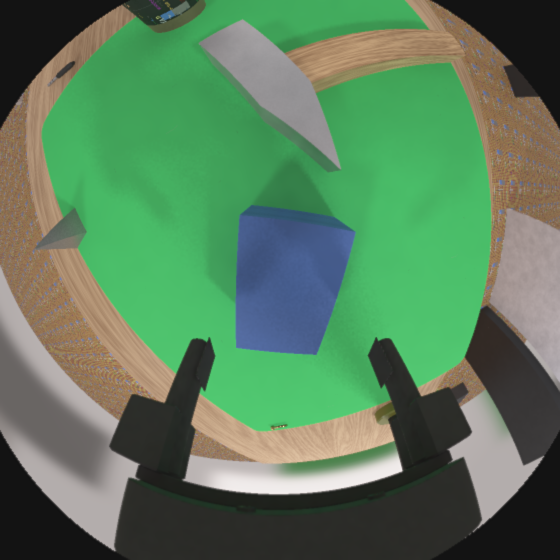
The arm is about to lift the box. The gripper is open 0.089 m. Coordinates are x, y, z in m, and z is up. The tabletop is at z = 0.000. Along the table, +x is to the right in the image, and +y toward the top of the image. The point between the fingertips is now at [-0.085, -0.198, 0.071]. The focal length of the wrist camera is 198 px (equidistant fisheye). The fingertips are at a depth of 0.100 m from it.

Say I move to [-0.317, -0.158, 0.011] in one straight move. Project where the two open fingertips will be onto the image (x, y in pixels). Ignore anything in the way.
[60, 258] and [96, 254]

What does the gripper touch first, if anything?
Nothing

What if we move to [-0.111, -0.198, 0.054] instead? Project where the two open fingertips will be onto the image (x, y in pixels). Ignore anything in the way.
[182, 324] and [323, 330]

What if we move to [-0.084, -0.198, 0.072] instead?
[213, 349] and [373, 348]

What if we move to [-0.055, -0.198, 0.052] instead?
[268, 326] and [399, 322]

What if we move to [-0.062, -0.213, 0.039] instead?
[261, 330] and [378, 327]

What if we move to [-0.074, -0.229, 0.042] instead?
[244, 348] and [360, 347]

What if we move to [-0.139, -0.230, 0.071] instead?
[156, 368] and [278, 383]

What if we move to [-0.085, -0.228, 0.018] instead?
[236, 325] and [340, 326]

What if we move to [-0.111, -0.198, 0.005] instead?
[205, 287] and [312, 289]
